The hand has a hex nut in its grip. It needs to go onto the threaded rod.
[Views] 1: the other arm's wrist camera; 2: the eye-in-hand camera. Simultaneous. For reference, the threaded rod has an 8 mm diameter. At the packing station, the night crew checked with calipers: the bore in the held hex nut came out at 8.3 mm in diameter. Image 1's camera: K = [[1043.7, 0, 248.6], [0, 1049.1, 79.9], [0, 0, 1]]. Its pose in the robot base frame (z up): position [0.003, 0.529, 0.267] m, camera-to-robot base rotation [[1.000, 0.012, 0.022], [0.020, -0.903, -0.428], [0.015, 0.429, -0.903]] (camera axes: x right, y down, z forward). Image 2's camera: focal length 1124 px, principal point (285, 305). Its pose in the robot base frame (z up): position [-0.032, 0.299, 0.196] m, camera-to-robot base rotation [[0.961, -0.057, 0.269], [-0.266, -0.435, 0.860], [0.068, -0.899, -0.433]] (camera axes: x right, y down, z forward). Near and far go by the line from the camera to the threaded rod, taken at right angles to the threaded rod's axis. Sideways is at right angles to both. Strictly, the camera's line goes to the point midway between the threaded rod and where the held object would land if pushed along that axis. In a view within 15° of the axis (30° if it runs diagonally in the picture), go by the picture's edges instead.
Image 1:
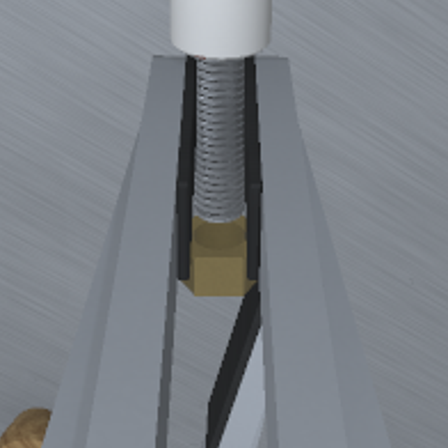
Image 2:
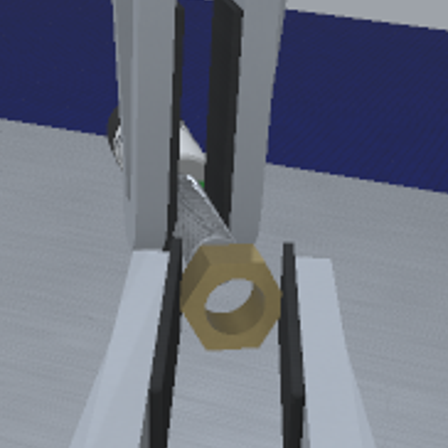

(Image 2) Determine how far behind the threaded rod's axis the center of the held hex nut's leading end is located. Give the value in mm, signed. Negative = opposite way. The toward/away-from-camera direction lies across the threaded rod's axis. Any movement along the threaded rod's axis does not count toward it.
1.2
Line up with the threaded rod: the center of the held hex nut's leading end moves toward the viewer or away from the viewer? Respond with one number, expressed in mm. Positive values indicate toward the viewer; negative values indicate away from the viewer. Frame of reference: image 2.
1.2
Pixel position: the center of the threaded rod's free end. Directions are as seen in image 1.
(219, 210)
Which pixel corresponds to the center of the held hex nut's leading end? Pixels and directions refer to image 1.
(219, 234)
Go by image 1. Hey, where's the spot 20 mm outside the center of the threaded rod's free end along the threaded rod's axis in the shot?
(218, 317)
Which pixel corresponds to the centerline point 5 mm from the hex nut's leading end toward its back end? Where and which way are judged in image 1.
(219, 261)
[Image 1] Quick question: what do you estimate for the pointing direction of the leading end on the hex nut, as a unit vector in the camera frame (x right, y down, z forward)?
[0.01, -0.91, -0.42]
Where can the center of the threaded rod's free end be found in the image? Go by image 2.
(215, 262)
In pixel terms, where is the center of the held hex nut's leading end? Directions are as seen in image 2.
(223, 286)
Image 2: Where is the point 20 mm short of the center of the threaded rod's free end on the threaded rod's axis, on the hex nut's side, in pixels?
(249, 324)
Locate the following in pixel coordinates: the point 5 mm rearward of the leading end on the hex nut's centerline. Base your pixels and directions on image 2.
(232, 301)
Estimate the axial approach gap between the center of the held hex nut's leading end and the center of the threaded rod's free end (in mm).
5.3 mm
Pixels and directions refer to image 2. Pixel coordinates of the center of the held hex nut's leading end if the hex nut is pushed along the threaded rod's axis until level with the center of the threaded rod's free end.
(215, 270)
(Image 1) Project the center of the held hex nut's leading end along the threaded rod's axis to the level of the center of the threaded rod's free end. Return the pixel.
(219, 205)
